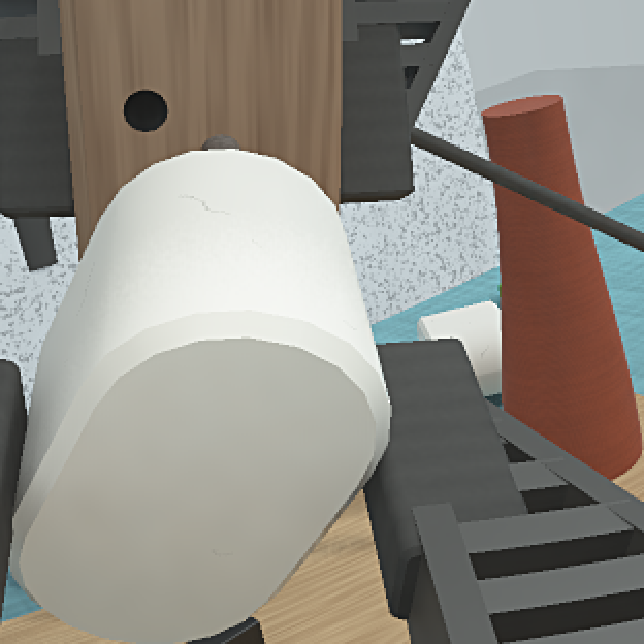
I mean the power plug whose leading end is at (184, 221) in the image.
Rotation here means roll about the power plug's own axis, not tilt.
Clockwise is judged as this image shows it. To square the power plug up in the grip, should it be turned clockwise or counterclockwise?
counterclockwise
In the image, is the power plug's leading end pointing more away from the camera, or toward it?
away
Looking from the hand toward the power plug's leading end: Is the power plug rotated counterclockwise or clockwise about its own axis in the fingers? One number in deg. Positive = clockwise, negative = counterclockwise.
25
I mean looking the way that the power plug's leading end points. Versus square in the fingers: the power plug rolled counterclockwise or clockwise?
clockwise
